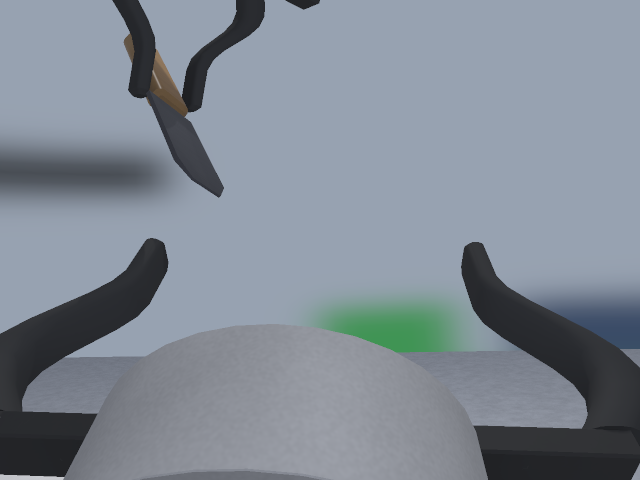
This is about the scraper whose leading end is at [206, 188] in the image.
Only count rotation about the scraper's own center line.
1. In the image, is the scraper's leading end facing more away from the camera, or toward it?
toward

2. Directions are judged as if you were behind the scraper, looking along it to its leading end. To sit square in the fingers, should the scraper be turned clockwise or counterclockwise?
clockwise
